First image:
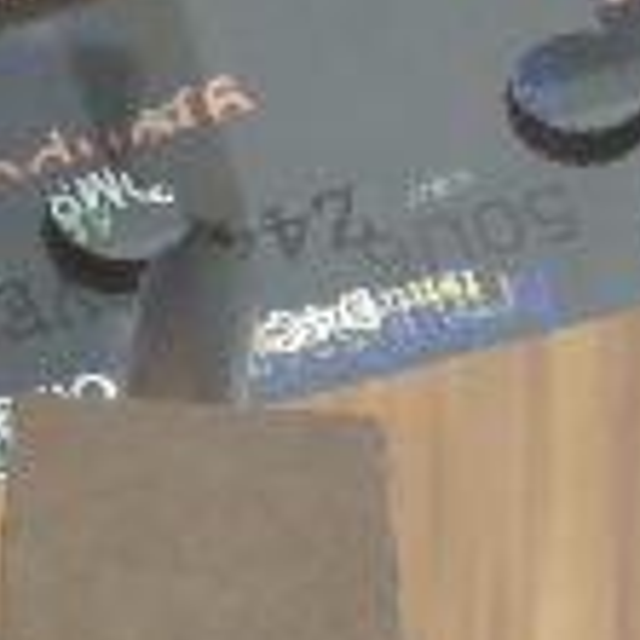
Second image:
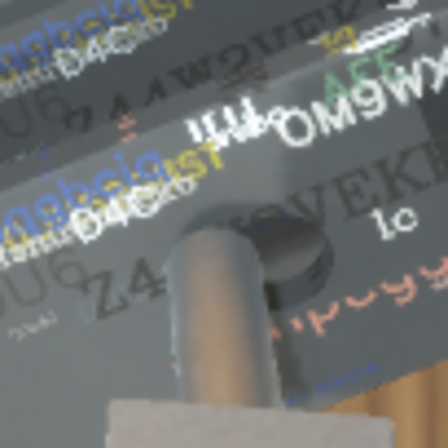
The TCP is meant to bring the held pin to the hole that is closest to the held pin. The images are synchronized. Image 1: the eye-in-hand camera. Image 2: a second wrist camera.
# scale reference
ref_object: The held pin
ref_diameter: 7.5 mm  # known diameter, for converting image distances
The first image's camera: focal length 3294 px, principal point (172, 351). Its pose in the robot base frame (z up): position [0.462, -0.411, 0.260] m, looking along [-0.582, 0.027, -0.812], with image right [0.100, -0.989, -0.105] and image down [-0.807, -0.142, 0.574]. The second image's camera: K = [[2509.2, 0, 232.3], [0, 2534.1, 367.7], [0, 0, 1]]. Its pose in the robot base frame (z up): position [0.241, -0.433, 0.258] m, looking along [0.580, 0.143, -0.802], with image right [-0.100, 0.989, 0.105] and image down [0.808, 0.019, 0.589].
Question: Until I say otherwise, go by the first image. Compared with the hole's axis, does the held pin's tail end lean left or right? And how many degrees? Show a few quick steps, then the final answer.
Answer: Leading end at (198, 293)
10 mm back along its center line: (184, 382)
If it were straight, that would be at (181, 390)
The difference has a component of 1.5 px right
At about 17.22 px/mm, that's 1.5 / 17.22 = 0.1 mm
Its tail end leans asin(0.1 / 10) = 1° that way, so its leading end points left
Final answer: 1° right

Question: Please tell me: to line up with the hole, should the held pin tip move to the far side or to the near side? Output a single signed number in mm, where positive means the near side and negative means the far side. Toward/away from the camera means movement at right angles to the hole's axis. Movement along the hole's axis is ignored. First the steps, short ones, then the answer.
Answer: The first image: leading end at (198, 293), hole at (114, 233)
The second image: leading end at (213, 266), hole at (277, 262)
Let g be the gap along the axis, d the offset away from the first image's camera, and s the offset to the right in the first image
s ≈ 5.7 mm
In the first image it looks 2.5 mm out along the axis: 0.56 g + 0.83 d - 0.02 s = 2.5
In the second image it looks -0.8 mm out along the axis: 0.57 g - 0.77 d - 0.28 s = -0.8
Solving: g = 3.0 mm, d = 1.2 mm
Final answer: 1.2

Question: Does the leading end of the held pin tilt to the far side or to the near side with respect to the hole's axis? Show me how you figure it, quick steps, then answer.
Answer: Leading end at (198, 293)
10 mm back along its center line: (184, 382)
If it were straight, that would be at (181, 390)
The difference has a component of 8.4 px to the near side
At about 13.9 px/mm, that's 8.4 / 13.9 = 0.6 mm
Its tail end leans asin(0.6 / 10) = 3° that way, so its leading end points to the far side
Final answer: far side
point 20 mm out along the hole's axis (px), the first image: (72, 427)
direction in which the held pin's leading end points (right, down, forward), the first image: [0.09, -0.53, 0.85]
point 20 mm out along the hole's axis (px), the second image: (309, 415)
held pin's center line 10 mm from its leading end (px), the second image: (223, 348)
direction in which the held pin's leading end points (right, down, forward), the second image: [-0.09, -0.64, 0.77]
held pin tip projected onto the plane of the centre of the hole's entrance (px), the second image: (209, 245)
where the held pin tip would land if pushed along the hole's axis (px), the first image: (203, 266)

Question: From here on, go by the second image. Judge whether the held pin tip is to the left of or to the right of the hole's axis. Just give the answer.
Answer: left

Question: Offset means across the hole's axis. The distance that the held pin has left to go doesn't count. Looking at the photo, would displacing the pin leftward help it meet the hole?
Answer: No
